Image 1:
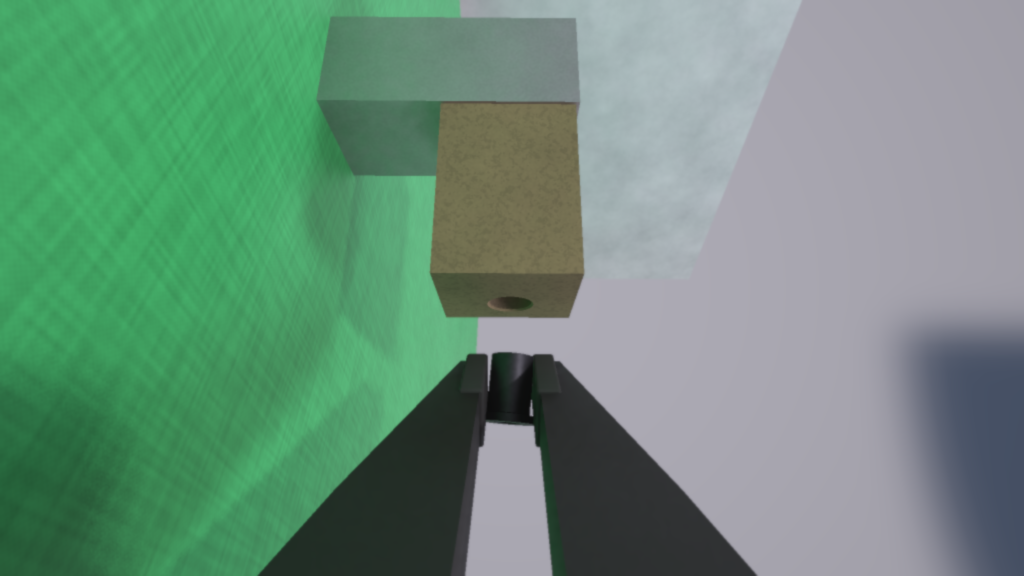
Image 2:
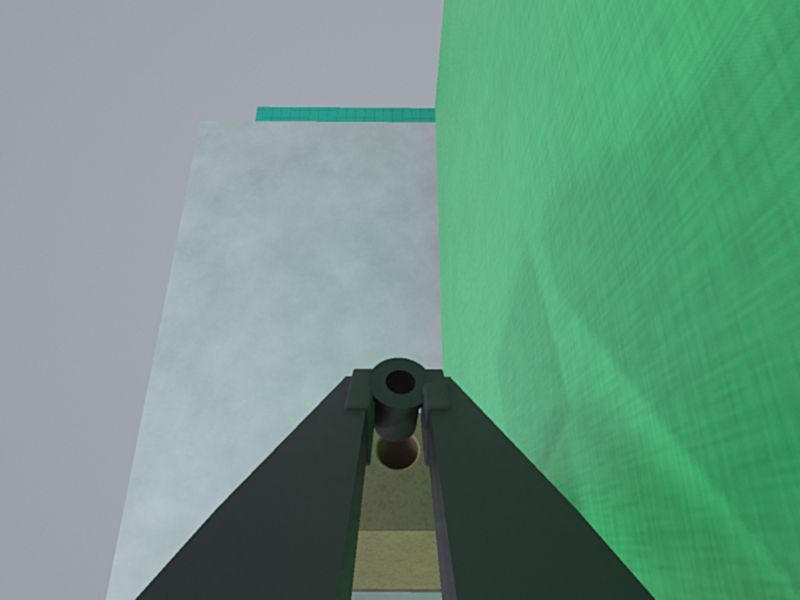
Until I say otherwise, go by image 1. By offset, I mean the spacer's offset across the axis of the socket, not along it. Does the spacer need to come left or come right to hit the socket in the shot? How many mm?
Left, 0.7 mm
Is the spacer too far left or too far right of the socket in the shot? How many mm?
Right, 0.7 mm
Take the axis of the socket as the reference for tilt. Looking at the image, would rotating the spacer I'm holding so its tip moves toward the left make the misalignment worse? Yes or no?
No
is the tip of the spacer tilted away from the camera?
no
